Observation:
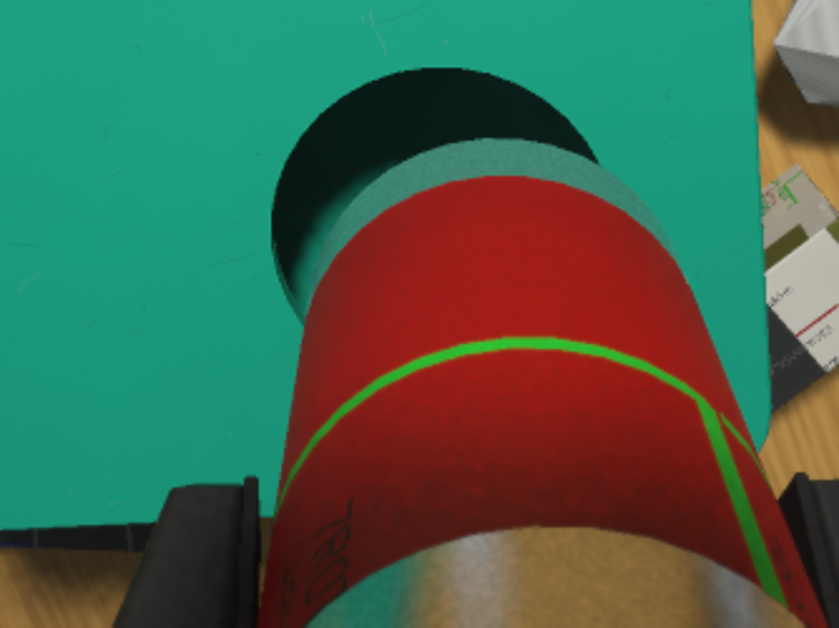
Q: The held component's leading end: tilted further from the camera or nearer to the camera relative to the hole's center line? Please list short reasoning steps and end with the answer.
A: Leading end at [495, 305]
30 mm back along its center line: [519, 512]
If it were straight, that would be at [509, 492]
The difference has a component of 20.6 px further from the camera
At about 12.45 px/mm, that's 20.6 / 12.45 = 1.7 mm
Its tail end leans asin(1.7 / 30) = 3° that way, so its leading end points nearer to the camera
Answer: Nearer
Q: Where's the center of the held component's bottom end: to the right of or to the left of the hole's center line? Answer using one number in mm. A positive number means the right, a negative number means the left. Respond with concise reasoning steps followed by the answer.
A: Leading end at [495, 305], hole at [442, 234]
Gap along the axis ≈ 16.6 mm
Pushed straight in, it lands at [490, 235]
Its miss has a component of 48.3 px to the right
Scale that way ≈ 9.21 px/mm
Offset = 48.3 / 9.21 = 5.2 mm
Answer: 5.2
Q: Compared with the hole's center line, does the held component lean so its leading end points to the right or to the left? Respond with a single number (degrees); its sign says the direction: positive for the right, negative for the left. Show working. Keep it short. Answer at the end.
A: Leading end at [495, 305]
30 mm back along its center line: [519, 512]
If it were straight, that would be at [509, 492]
The difference has a component of 8.8 px to the right
At about 13.52 px/mm, that's 8.8 / 13.52 = 0.7 mm
Its tail end leans asin(0.7 / 30) = 1° that way, so its leading end points to the left
Answer: -1
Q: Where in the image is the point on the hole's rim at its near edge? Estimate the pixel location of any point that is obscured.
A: [436, 67]
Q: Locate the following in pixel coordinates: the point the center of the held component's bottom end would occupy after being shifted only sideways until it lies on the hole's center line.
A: [441, 304]
